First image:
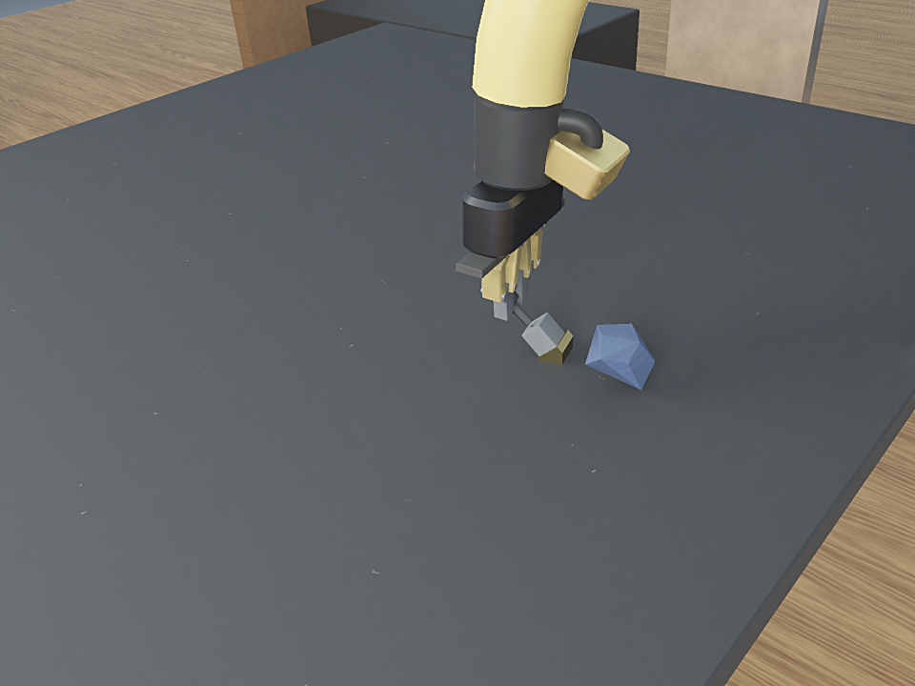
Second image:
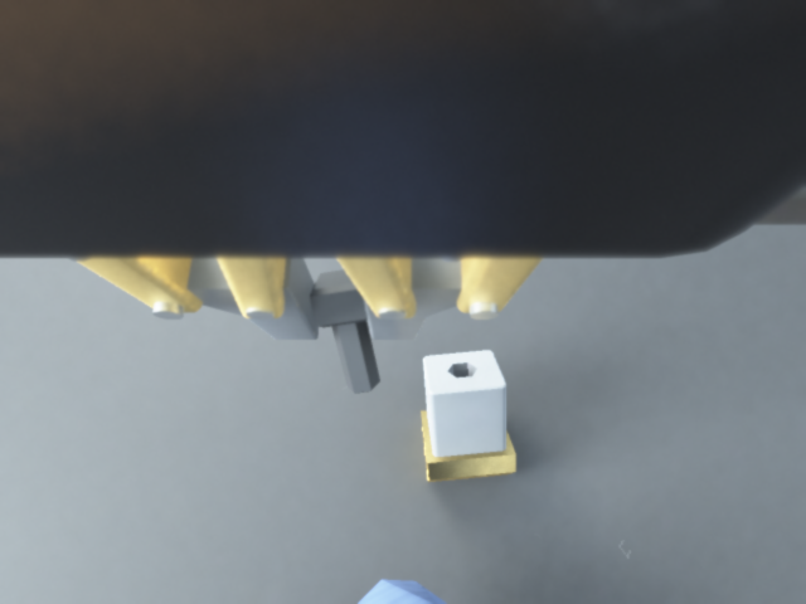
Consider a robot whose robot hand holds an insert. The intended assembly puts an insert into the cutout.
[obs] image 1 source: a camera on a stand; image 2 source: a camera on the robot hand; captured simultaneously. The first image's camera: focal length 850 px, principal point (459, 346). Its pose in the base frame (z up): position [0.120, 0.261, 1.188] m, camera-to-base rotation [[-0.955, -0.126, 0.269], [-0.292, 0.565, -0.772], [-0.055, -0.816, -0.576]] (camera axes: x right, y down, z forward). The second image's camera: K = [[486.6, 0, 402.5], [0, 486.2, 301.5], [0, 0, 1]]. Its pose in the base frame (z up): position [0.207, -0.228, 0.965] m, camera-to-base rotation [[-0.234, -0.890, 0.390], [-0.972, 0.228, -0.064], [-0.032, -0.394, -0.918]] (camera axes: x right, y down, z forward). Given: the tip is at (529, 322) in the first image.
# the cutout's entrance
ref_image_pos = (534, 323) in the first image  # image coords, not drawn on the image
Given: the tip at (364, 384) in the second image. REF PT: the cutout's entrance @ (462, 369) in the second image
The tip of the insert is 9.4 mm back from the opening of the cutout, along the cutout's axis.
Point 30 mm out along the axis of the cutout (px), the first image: (508, 293)
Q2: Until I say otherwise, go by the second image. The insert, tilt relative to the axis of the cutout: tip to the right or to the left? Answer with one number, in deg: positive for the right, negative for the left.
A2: 4.9
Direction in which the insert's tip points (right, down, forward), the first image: [0.68, 0.69, 0.23]
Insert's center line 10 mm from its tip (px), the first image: (519, 312)
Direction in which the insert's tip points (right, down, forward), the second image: [0.17, 0.90, 0.41]
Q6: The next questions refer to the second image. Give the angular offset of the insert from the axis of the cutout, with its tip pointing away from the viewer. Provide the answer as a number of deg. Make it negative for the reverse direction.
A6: 0.1
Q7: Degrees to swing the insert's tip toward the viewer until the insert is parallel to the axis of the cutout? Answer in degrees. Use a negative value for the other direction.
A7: 0.1
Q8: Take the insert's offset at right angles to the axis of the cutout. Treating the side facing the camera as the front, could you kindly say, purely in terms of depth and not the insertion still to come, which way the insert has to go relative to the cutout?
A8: Toward the back
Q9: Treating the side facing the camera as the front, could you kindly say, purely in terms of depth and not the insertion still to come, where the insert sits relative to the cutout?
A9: In front of it
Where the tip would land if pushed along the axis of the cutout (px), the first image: (538, 332)
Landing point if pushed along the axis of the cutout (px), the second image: (368, 418)
